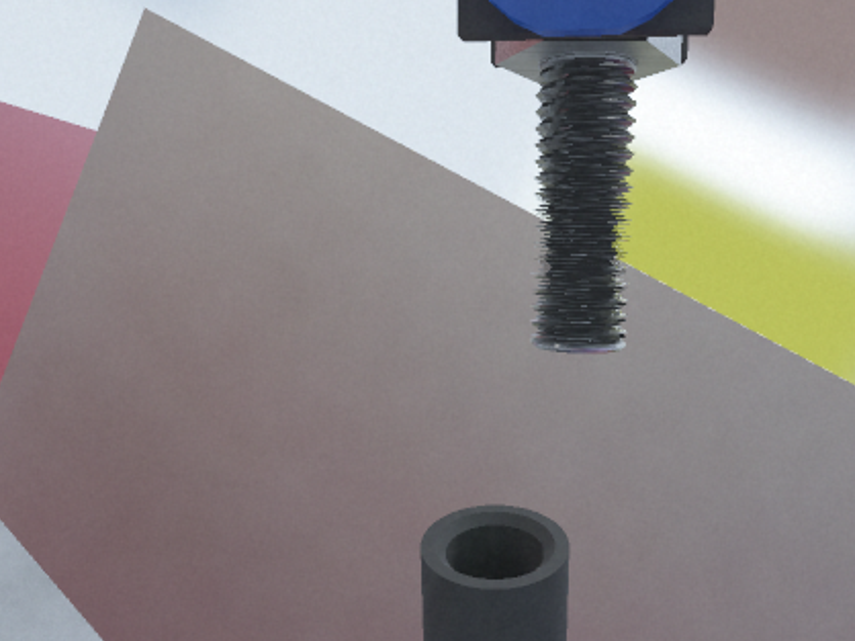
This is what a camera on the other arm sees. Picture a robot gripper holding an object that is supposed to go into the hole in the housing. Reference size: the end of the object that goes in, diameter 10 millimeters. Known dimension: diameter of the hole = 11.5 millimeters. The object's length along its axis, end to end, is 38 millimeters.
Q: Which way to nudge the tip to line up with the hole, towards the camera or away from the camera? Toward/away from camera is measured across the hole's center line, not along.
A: Away
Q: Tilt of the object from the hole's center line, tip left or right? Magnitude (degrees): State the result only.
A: 1 degree left
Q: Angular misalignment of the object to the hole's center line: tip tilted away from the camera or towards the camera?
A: Towards
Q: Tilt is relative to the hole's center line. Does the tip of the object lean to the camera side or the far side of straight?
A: It leans to the camera side, by 7°.
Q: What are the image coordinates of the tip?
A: (577, 346)
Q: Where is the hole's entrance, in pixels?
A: (495, 542)
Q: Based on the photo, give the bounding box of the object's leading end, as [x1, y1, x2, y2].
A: [531, 339, 625, 354]
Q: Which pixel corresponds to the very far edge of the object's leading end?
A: (574, 339)
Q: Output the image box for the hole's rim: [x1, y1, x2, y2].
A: [445, 516, 544, 572]
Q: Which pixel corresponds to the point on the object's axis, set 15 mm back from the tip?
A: (582, 197)
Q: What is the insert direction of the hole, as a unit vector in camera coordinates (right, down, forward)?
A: [0.00, 0.97, 0.24]
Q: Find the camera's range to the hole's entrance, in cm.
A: 8.1 cm
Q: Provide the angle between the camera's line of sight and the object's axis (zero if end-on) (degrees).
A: 82
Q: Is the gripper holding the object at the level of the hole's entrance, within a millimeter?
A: No
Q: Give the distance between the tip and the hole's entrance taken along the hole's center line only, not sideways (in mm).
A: 24
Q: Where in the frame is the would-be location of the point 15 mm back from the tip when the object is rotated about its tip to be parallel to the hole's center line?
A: (582, 197)
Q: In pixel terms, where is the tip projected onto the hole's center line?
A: (495, 338)
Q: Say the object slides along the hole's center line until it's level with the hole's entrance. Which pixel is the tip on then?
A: (571, 557)
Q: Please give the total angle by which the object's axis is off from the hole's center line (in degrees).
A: 7
